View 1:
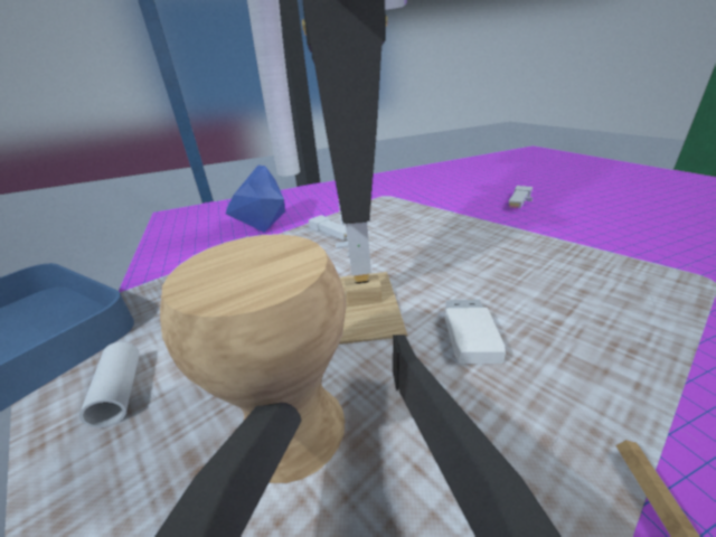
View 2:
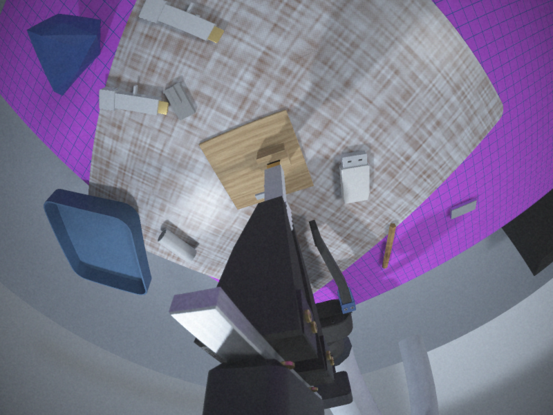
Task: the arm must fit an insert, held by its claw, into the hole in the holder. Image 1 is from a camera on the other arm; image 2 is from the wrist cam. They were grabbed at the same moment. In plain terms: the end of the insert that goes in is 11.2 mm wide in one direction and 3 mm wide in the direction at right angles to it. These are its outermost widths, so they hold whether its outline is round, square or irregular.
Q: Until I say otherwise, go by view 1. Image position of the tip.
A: [361, 279]
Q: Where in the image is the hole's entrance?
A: [362, 282]
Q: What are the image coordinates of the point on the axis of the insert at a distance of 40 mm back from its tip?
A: [357, 233]
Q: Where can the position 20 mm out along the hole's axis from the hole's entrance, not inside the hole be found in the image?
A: [360, 258]
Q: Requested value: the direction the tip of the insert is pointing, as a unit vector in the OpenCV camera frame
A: [0.09, 0.79, 0.61]
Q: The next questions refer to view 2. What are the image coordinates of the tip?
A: [273, 164]
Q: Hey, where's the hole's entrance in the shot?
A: [274, 163]
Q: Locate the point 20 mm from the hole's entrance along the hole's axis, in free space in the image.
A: [274, 176]
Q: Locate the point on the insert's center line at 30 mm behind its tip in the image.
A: [275, 189]
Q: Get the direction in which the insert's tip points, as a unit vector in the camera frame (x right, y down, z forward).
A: [-0.04, -0.74, 0.67]
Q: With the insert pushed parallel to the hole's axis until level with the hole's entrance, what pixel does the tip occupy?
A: [273, 163]
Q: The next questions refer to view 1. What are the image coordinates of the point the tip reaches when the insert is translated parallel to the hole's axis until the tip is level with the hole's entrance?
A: [362, 282]
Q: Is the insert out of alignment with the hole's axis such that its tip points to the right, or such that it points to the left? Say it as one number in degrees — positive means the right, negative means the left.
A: 1
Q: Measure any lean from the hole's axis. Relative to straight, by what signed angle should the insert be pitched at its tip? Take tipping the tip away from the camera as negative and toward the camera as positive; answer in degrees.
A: +8°
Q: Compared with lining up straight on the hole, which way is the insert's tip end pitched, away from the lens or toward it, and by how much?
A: Away from the lens, 8°
